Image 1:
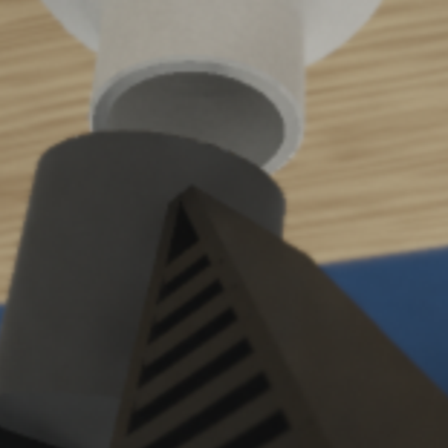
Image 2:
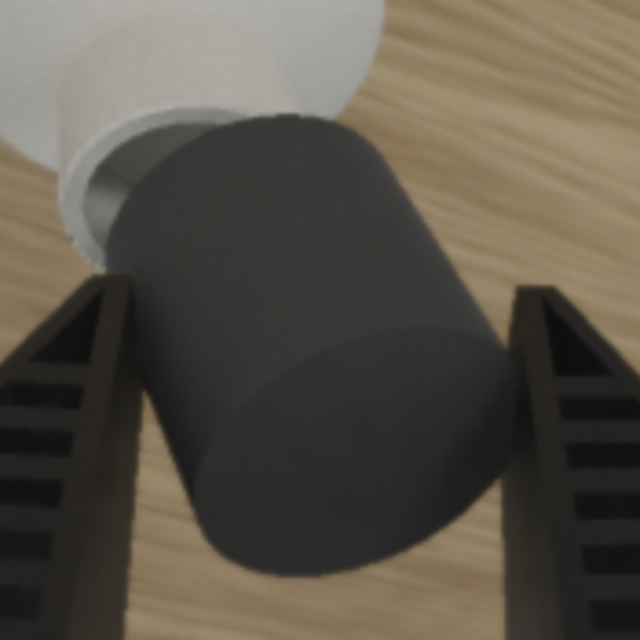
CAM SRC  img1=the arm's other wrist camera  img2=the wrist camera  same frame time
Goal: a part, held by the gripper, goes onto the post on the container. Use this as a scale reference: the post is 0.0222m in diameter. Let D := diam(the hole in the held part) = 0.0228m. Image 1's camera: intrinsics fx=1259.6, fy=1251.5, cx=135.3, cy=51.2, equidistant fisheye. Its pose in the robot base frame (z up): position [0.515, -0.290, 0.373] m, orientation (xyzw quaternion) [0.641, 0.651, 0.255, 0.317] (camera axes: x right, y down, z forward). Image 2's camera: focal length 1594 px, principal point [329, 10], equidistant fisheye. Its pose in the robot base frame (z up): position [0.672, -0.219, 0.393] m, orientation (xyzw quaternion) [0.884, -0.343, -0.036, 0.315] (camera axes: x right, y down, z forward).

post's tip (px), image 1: [195, 130]
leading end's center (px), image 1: [160, 189]
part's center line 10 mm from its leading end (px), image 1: [145, 279]
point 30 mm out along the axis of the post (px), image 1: [176, 392]
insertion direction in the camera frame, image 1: [0.08, -0.74, 0.67]
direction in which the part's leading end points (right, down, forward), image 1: [0.16, -0.84, 0.51]
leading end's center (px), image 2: [253, 239]
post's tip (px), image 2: [188, 203]
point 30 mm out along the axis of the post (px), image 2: [225, 481]
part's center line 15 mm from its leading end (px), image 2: [313, 359]
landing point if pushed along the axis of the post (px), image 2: [246, 198]
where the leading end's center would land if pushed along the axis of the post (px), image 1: [164, 150]
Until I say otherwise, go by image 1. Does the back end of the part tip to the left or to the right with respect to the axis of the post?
left
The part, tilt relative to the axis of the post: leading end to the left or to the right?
right
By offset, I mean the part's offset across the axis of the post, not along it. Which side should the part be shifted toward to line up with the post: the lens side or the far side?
the lens side
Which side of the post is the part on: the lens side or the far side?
the far side
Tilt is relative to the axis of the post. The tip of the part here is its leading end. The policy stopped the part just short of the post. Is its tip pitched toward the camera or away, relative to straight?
Its tip is pitched toward the camera.
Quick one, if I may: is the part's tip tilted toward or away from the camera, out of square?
Toward
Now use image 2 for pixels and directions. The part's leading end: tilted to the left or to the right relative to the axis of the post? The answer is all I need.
left
